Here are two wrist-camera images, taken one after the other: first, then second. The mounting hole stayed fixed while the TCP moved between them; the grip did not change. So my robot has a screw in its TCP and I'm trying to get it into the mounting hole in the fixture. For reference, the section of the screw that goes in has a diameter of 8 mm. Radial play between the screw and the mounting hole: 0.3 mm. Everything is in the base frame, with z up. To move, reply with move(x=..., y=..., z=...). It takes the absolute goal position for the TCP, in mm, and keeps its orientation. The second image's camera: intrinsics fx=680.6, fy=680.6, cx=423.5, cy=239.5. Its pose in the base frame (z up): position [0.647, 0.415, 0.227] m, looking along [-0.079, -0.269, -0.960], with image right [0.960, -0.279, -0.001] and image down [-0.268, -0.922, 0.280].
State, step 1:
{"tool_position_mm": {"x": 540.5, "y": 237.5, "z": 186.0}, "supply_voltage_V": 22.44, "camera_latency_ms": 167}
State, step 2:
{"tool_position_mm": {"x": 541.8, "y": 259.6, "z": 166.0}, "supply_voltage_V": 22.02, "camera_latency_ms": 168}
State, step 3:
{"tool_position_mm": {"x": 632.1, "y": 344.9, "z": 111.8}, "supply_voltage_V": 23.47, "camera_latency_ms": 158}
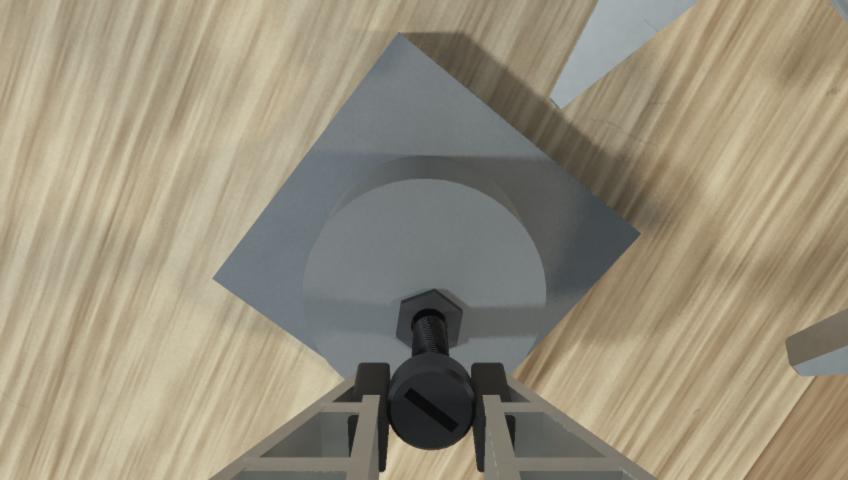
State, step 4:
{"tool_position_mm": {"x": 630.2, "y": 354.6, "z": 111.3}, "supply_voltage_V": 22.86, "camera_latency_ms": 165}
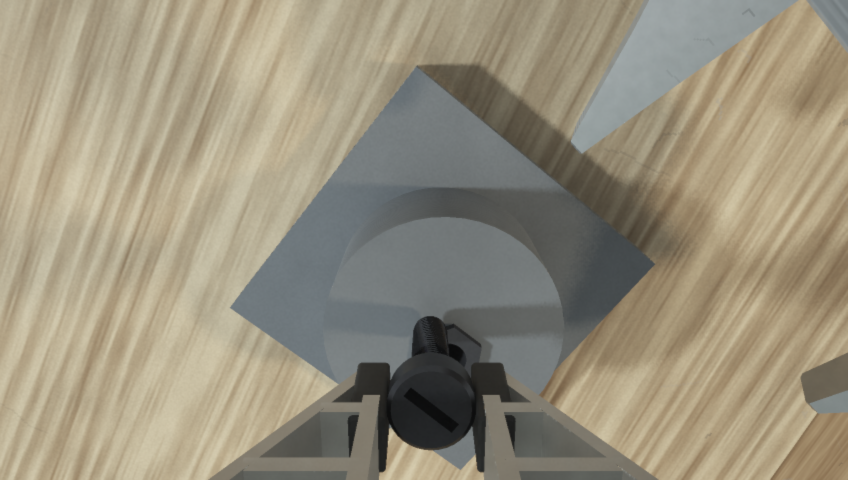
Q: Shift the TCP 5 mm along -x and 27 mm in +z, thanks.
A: move(x=625.2, y=354.6, z=138.3)
